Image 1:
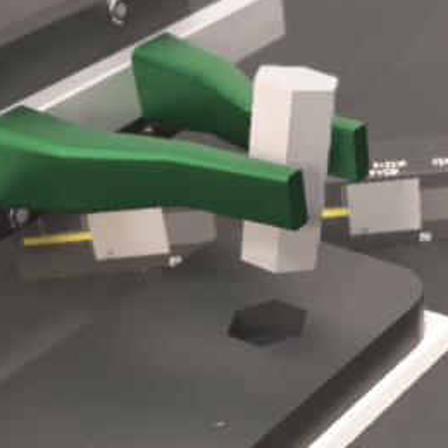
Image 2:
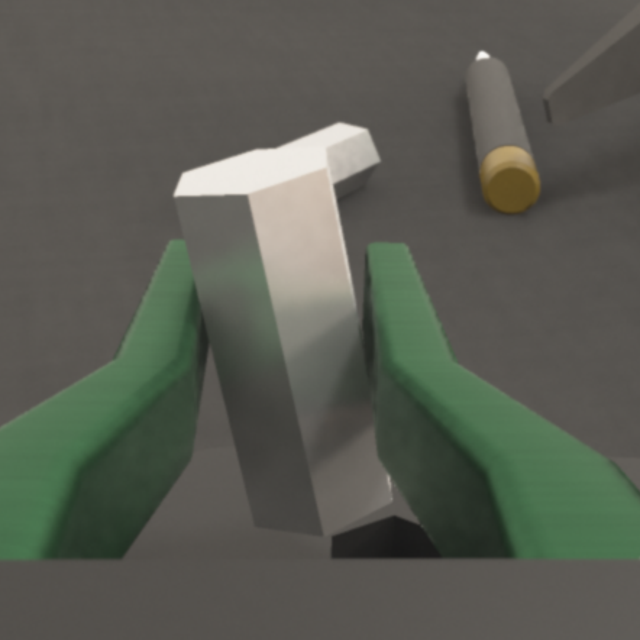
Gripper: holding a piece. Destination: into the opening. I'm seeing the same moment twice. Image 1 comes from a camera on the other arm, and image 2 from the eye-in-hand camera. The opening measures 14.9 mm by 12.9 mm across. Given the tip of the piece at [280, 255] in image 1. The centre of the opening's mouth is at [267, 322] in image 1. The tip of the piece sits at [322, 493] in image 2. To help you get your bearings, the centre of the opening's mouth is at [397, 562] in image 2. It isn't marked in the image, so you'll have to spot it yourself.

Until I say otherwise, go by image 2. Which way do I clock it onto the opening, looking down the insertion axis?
Clockwise
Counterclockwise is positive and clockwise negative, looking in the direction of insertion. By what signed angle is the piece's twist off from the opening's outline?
+2.4°
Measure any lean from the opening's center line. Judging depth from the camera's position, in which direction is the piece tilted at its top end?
Away from the camera's position
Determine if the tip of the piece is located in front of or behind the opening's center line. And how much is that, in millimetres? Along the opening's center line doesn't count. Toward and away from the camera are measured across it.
2 mm in front
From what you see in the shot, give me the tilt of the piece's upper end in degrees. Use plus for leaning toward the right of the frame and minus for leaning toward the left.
-12.7°
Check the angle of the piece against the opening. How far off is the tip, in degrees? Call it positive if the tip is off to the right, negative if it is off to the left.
+12.7°
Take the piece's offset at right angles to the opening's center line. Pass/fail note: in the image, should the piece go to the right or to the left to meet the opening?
To the right
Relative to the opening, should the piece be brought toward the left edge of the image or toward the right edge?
It should be brought toward the right edge.
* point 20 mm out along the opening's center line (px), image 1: [252, 222]
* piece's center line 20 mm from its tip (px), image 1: [290, 145]
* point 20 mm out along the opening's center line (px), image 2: [408, 383]
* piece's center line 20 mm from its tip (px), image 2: [279, 295]
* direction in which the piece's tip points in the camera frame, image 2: [0.18, 0.93, 0.32]
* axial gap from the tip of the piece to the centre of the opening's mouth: 9 mm
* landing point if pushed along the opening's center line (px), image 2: [320, 571]
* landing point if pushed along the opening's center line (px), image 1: [286, 299]
